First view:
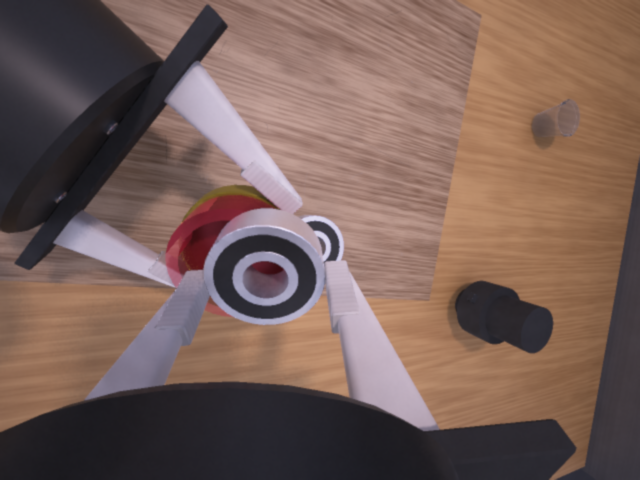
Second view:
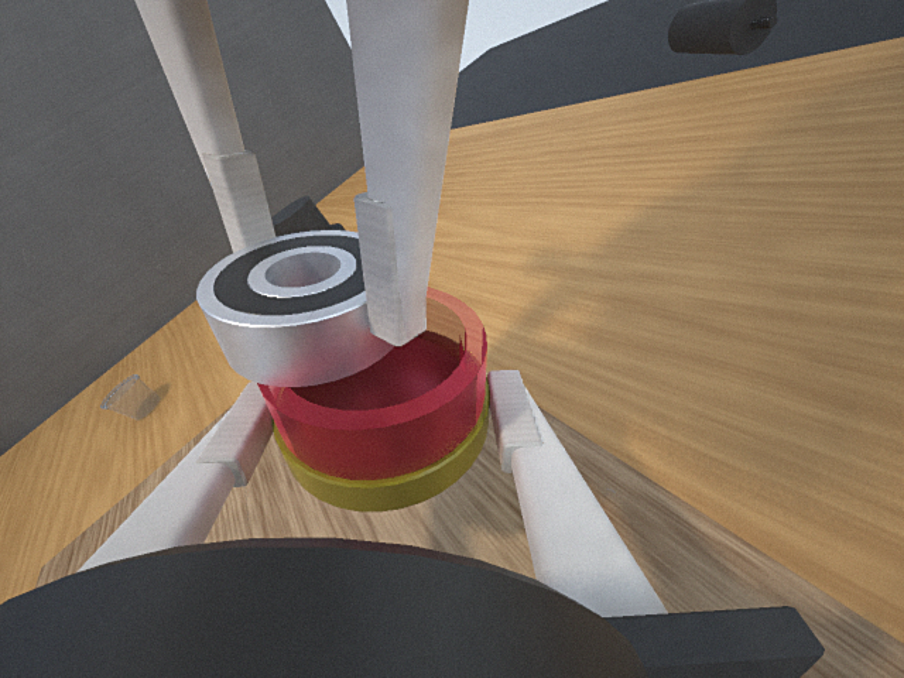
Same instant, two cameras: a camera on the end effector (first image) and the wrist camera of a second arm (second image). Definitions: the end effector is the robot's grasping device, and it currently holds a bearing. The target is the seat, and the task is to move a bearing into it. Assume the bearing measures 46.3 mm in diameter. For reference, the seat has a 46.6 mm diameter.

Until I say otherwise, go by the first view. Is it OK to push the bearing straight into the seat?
Not yet. Shift the bearing 14 mm to the left and 10 mm further from the camera. Then push it straight in.
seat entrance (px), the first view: [233, 268]
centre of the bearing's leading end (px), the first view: [269, 258]
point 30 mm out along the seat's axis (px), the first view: [215, 316]
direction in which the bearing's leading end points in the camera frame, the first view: [-0.07, -0.46, 0.89]
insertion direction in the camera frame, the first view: [-0.07, -0.46, 0.89]
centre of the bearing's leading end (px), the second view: [319, 324]
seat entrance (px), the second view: [374, 340]
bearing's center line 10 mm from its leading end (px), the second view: [310, 292]
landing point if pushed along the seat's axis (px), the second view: [319, 325]
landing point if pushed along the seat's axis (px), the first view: [269, 257]
